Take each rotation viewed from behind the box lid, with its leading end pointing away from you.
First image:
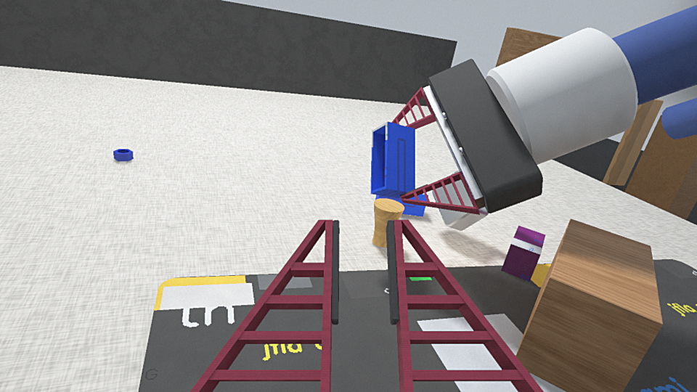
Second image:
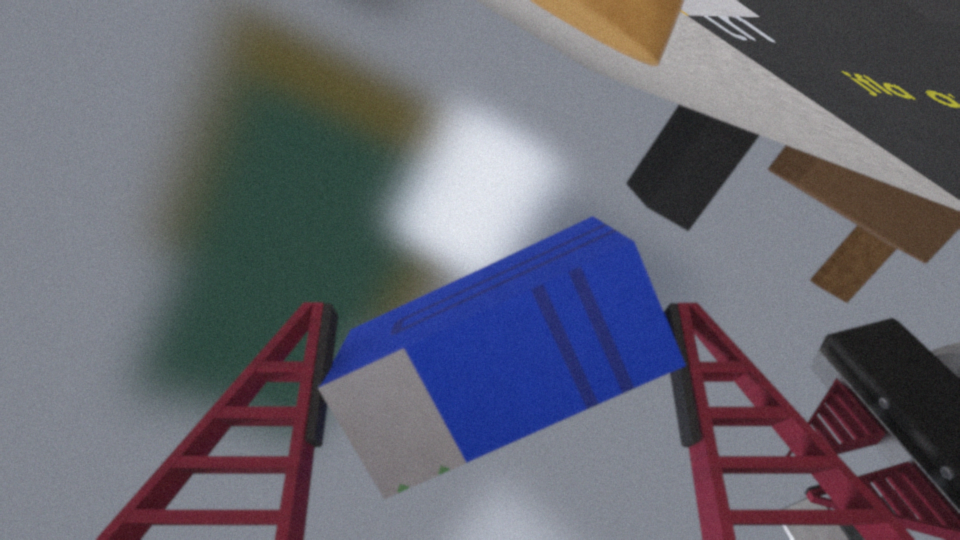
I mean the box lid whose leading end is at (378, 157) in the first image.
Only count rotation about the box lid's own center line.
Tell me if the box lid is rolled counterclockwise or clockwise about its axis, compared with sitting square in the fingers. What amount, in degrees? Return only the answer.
counterclockwise, 25.4 degrees
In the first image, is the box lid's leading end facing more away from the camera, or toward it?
toward
